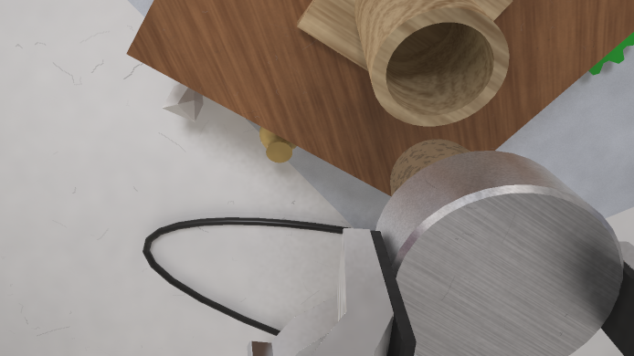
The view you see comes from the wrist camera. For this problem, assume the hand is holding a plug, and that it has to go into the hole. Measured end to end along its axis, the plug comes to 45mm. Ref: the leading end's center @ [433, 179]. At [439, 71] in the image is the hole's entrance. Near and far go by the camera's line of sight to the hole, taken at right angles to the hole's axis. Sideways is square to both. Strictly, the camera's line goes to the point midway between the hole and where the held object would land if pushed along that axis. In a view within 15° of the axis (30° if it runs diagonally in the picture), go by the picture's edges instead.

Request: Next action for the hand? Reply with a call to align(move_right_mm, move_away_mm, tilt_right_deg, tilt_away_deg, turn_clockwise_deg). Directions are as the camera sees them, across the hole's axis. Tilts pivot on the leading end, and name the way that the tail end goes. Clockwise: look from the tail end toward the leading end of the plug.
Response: align(13.2, -15.3, -8, 13, 0)

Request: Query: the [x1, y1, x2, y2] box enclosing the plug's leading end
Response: [390, 139, 476, 216]

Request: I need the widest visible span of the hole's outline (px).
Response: 111

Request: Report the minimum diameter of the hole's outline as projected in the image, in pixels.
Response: 89

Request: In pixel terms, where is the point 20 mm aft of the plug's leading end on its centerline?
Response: [458, 218]

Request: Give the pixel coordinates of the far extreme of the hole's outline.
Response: [454, 110]

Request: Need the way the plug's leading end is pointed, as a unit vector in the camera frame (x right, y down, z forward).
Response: [0.01, -0.32, 0.95]

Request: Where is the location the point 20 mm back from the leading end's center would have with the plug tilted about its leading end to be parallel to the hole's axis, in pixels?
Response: [453, 235]

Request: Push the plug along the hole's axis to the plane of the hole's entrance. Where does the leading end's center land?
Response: [414, 125]
